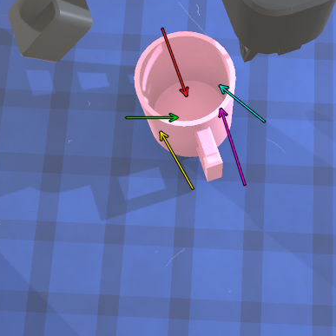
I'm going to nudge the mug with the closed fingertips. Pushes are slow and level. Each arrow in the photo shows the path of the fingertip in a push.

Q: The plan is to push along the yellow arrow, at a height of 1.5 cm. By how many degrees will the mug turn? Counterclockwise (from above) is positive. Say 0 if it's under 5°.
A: -27
